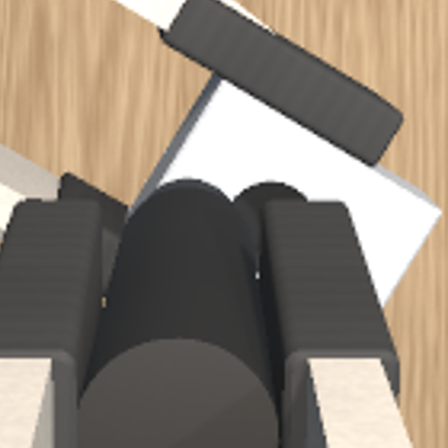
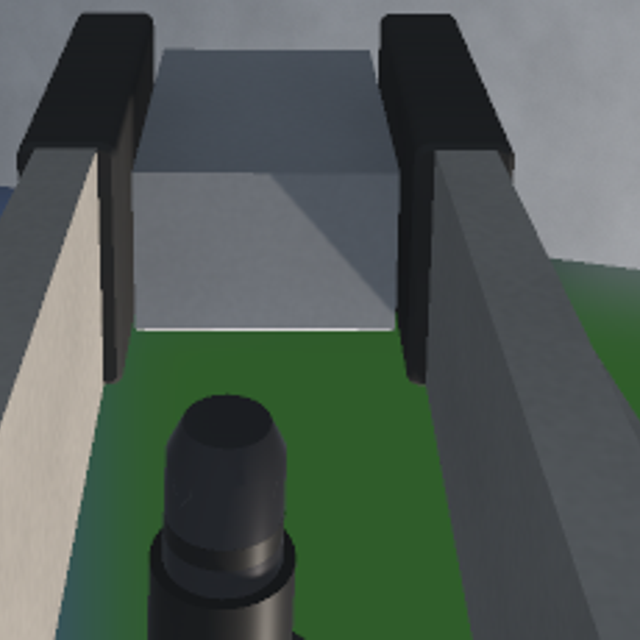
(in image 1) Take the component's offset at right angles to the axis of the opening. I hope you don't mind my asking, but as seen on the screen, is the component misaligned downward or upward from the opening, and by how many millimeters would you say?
Upward, 3.6 mm
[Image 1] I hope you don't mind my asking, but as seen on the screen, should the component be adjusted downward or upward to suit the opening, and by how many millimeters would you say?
Downward, 3.6 mm
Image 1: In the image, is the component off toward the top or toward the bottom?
Top
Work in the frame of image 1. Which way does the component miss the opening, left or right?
left
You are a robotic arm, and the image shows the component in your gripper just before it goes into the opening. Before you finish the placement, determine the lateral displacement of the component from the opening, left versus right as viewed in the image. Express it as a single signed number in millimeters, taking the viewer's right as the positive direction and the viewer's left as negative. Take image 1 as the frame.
-10.9 mm
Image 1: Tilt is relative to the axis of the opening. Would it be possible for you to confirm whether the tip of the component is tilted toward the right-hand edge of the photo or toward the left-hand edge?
It is tilted toward the right-hand edge.
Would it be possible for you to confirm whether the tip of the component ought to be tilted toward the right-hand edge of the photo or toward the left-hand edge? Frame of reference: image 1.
It ought to be tilted toward the left-hand edge.
